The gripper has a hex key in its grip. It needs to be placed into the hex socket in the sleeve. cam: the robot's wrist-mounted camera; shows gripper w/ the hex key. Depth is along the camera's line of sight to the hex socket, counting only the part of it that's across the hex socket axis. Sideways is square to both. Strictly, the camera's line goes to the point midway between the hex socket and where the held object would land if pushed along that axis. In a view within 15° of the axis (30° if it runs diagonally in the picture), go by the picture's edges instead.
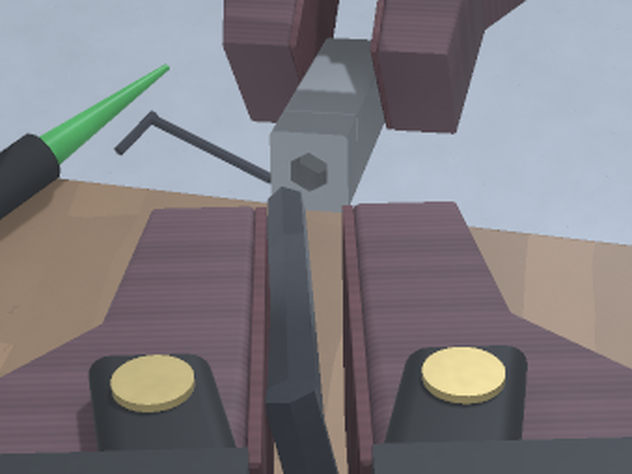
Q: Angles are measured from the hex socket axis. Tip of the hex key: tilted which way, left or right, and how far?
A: 8° to the left

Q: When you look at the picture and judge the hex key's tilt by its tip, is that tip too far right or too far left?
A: The tip is too far left.

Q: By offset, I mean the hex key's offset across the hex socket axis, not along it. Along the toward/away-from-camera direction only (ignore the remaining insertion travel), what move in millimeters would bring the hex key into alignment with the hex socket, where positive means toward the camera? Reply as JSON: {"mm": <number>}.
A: {"mm": -1.9}

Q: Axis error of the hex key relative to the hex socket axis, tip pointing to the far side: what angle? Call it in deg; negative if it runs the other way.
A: 15

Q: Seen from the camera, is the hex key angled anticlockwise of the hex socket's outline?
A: Yes

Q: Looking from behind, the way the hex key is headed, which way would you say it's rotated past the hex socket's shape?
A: Counterclockwise.

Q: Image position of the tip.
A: [286, 204]

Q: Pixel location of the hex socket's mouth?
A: [309, 172]

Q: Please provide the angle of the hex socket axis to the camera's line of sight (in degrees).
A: 27

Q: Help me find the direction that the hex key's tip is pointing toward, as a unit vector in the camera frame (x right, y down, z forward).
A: [-0.04, -0.27, 0.96]

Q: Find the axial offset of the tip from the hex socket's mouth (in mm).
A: 11.5

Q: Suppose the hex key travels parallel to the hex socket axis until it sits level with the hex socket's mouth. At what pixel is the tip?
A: [311, 154]

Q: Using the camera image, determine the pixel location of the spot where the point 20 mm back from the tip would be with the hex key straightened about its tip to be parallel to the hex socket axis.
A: [231, 310]
